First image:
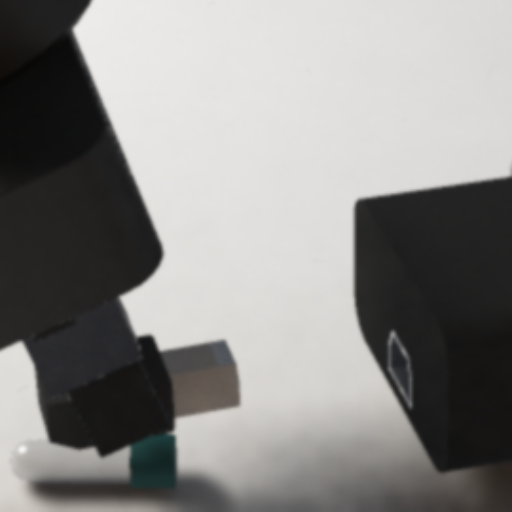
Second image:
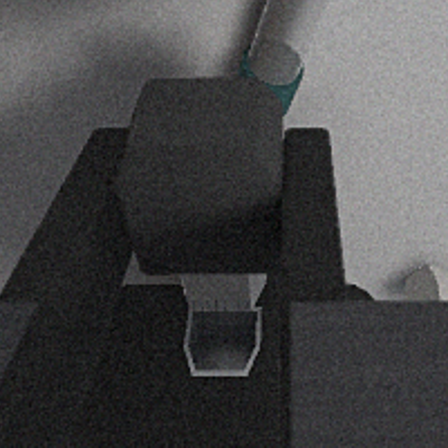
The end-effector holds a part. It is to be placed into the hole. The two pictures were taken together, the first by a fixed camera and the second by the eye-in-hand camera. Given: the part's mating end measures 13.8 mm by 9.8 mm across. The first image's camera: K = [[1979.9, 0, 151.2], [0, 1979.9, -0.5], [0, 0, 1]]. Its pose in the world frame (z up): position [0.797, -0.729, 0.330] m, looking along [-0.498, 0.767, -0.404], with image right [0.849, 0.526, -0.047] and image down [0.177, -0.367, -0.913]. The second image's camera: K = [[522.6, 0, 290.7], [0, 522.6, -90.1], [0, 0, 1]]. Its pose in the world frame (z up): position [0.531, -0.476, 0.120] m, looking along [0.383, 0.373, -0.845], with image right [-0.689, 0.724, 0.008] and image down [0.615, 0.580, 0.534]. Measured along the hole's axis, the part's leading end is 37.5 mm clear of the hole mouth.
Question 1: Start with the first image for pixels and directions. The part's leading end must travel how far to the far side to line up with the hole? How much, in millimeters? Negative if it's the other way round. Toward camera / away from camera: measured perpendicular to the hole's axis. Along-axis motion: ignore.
0
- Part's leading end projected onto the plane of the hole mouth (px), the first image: (395, 343)
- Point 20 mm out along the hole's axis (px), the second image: (215, 297)
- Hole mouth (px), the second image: (222, 340)
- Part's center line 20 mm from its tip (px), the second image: (214, 210)
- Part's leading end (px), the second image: (224, 277)
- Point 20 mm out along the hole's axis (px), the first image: (313, 380)
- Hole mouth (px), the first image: (400, 366)
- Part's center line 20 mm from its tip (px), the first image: (143, 385)
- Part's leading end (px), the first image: (232, 369)
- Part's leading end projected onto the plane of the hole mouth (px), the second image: (237, 363)
